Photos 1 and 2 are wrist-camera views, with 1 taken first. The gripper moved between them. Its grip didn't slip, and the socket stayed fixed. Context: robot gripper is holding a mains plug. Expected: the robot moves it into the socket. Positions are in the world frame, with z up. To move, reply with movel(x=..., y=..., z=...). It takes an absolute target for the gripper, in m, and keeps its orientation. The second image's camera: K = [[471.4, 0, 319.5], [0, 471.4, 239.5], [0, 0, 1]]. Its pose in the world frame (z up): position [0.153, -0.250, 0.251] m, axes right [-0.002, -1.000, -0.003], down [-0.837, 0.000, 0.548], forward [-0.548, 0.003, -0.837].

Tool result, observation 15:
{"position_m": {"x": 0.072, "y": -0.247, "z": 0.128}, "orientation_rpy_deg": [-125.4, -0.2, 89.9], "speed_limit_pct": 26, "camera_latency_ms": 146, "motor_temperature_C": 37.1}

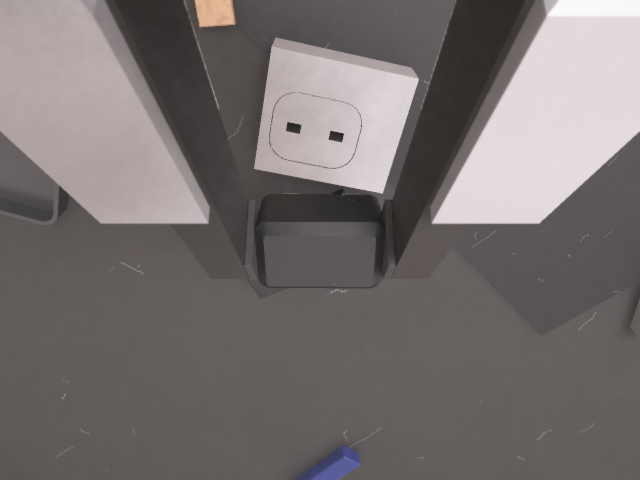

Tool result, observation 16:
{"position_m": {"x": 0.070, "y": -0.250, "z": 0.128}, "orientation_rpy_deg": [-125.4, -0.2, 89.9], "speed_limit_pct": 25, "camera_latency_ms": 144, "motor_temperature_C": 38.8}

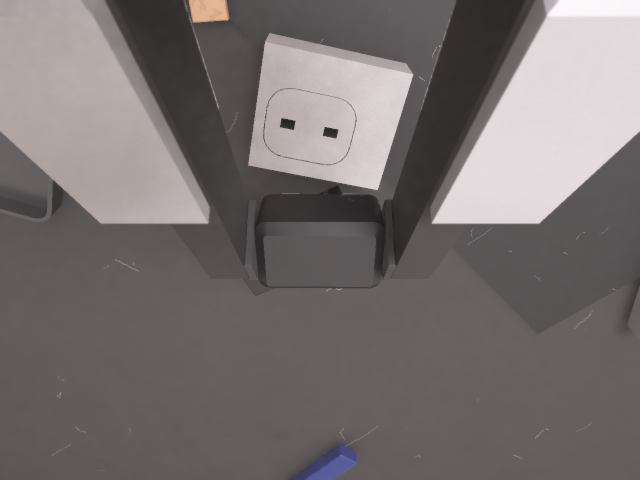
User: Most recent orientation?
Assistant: [-125.4, -0.2, 89.9]
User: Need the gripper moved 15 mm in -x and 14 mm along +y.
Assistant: movel(x=0.055, y=-0.236, z=0.128)
